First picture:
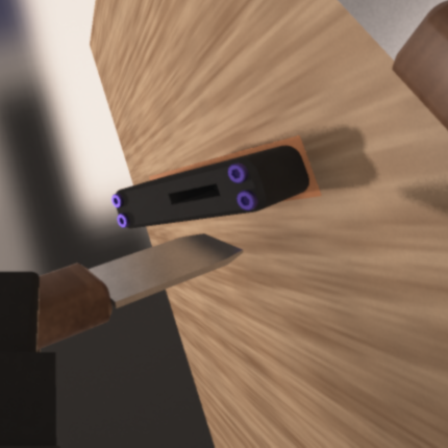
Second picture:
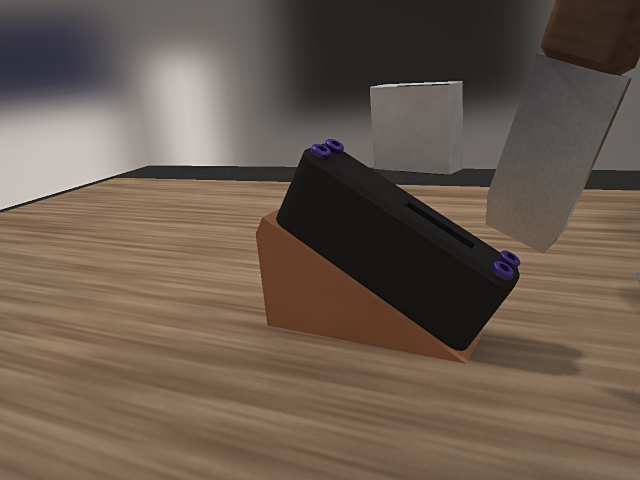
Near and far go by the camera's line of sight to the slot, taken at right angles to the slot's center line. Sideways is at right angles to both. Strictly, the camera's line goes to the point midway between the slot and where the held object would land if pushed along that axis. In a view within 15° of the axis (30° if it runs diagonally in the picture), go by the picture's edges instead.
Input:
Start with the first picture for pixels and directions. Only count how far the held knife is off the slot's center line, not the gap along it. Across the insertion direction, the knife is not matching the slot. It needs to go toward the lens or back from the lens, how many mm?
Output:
Back from the lens, 17.2 mm.
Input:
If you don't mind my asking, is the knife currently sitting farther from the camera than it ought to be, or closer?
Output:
closer
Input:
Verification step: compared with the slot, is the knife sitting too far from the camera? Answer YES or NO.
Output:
NO
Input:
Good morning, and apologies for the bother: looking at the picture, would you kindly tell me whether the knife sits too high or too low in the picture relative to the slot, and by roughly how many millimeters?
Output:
Too low, by 18.4 mm
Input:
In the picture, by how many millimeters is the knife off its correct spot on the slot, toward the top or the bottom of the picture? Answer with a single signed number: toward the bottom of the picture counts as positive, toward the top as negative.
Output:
+18.4 mm
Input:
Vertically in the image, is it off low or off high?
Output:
Low
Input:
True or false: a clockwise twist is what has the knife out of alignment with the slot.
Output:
True
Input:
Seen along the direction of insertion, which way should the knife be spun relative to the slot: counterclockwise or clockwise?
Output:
It should be spun counterclockwise.
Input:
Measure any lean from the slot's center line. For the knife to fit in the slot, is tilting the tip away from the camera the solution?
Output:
Yes
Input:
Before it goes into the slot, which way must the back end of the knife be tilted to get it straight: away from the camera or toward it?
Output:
The back end must be tilted 13° toward the camera.
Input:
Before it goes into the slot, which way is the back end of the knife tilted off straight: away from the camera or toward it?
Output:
The back end is tilted 13° away from the camera.
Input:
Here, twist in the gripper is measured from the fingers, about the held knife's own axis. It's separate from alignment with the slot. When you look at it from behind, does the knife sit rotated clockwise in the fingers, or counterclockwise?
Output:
counterclockwise
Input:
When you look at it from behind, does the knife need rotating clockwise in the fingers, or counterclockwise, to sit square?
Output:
clockwise
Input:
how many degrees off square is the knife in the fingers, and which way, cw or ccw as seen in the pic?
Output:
11° ccw
